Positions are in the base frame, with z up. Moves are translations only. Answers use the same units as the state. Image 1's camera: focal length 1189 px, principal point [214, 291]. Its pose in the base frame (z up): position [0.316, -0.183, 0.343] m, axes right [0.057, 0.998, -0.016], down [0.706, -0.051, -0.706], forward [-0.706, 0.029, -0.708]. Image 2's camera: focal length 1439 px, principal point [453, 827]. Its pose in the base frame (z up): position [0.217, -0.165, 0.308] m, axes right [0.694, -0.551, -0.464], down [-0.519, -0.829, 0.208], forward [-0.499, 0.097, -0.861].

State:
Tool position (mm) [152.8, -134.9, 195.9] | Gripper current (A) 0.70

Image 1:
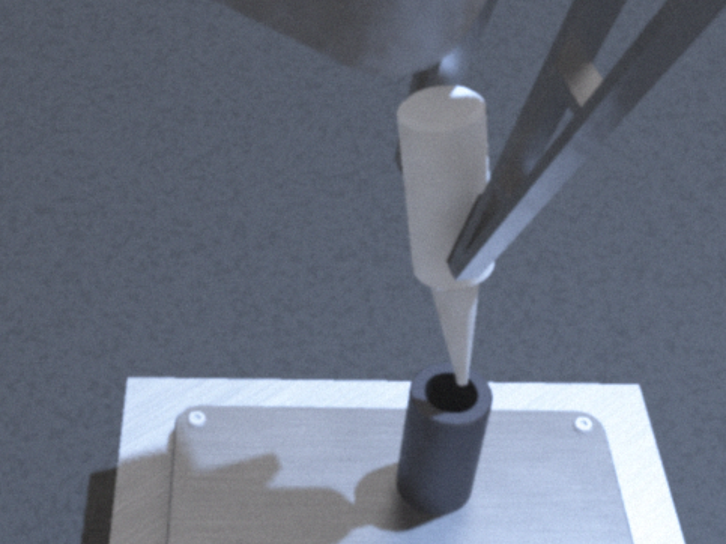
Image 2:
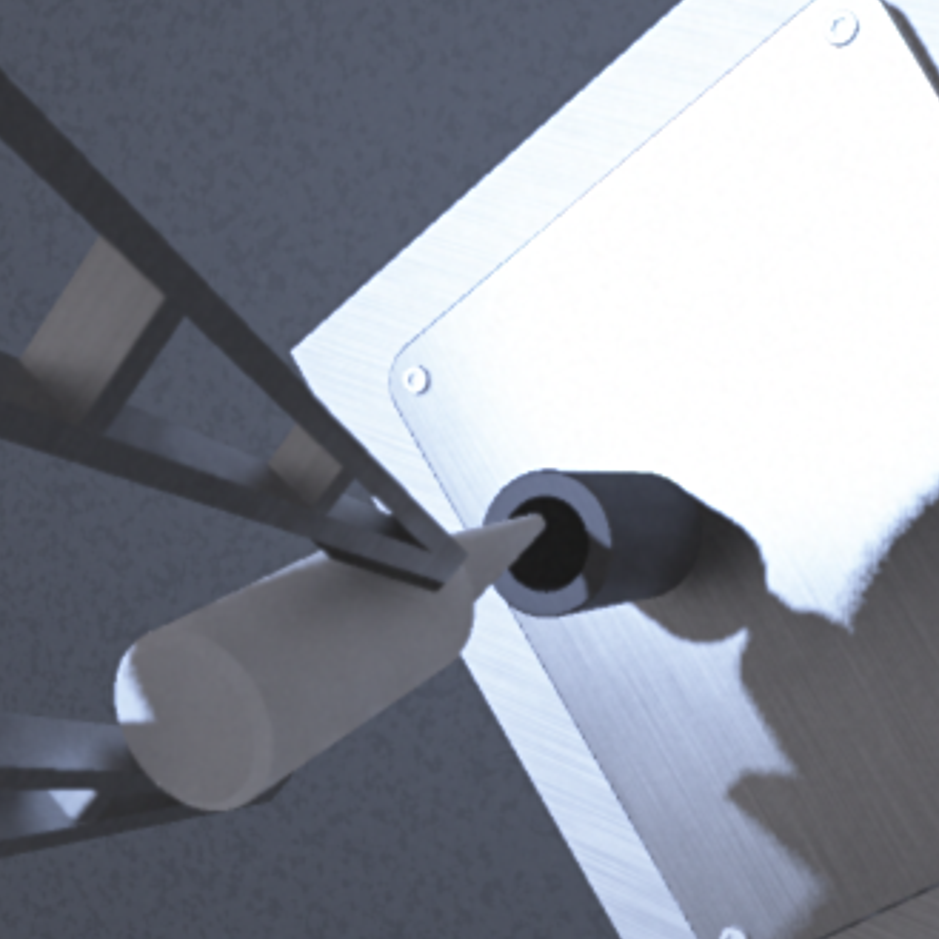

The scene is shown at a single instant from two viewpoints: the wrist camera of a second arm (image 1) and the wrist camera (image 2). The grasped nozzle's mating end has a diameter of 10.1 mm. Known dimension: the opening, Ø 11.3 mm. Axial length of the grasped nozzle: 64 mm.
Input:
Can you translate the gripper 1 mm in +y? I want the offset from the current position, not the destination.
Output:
[0.0, 1.0, 0.0]

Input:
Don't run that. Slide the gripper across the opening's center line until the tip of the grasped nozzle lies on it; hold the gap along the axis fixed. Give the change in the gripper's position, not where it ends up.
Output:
[-3.4, -0.7, 0.0]
